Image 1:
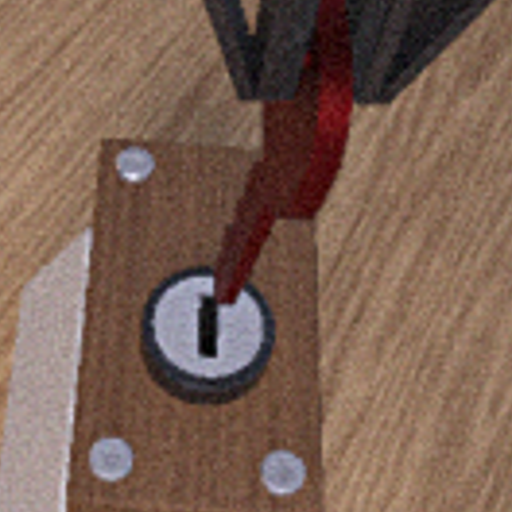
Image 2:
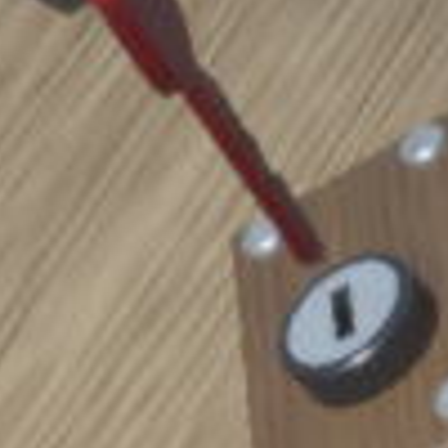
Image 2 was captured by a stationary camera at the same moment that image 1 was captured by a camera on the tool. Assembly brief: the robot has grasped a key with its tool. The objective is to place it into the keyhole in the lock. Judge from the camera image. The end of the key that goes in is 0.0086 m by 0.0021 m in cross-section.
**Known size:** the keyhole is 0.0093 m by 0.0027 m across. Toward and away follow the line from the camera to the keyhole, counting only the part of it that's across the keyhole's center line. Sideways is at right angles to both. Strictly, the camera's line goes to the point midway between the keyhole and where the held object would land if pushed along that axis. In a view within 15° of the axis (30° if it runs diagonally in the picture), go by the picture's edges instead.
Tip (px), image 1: (221,286)
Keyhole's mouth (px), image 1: (208,325)
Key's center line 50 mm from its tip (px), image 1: (323,55)
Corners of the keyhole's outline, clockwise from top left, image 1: (199,293), (219,294), (217,358), (196,356)
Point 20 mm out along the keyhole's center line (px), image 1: (221,256)
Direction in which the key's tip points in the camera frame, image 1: [-0.12, 0.57, 0.81]
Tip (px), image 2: (316,257)
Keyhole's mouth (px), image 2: (342,313)
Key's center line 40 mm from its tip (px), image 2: (140,3)
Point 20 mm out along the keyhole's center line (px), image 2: (240,200)
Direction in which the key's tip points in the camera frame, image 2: [0.39, 0.66, 0.64]
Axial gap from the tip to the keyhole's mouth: 0.006 m
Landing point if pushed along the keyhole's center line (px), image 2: (348,292)
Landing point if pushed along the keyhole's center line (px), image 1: (216,306)

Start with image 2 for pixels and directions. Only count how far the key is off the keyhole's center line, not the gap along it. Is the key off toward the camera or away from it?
away

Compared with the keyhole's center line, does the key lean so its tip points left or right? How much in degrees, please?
Left, 6.1°

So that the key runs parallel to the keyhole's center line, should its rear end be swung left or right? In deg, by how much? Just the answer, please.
Left, 6.1°

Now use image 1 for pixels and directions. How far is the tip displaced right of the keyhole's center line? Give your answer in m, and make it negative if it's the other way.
0.001
